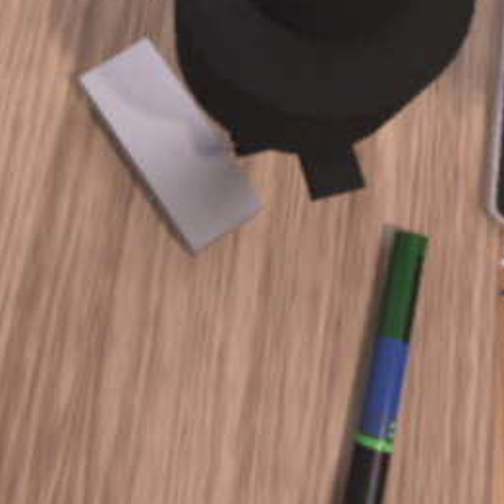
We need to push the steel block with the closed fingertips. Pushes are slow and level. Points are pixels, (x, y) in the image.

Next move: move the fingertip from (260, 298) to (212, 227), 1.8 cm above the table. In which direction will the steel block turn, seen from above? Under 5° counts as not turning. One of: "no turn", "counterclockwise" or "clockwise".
no turn
